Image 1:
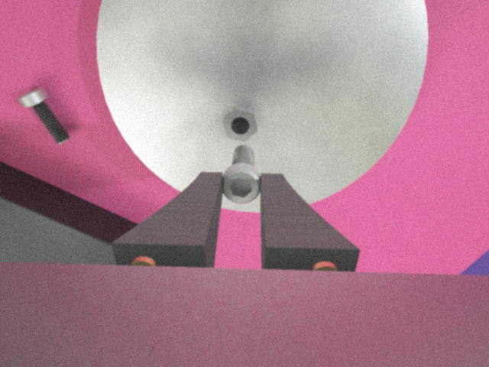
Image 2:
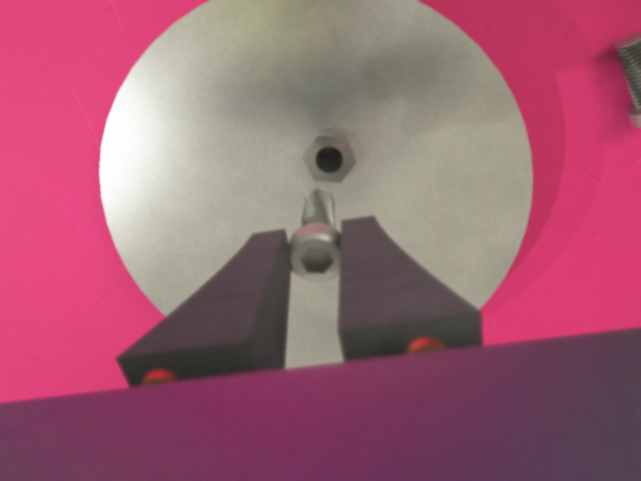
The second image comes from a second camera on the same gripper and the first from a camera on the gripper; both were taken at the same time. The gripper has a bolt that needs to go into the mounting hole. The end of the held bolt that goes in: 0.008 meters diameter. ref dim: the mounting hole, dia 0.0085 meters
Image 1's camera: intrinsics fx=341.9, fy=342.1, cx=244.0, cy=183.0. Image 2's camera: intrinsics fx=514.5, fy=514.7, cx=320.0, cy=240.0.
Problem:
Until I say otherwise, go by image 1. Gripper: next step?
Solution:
Tilt the bolt's tail end 3° further from the camera, pivoting on its tip. Shift the bolt 2.3 mm to the left. Then push it straight in.
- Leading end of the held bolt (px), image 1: (243, 153)
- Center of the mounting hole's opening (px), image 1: (240, 125)
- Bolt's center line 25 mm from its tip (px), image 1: (241, 184)
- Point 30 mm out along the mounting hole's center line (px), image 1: (237, 155)
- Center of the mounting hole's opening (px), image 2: (329, 159)
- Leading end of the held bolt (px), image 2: (318, 201)
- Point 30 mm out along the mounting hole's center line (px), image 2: (327, 199)
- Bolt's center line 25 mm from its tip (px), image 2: (317, 254)
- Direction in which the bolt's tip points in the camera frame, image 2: [0.01, -0.52, 0.85]
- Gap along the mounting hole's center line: 29.3 mm
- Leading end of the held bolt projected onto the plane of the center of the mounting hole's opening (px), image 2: (321, 162)
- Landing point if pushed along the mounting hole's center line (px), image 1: (245, 125)
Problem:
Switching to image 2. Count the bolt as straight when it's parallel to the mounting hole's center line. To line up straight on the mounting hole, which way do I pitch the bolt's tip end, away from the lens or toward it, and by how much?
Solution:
Away from the lens, 3°
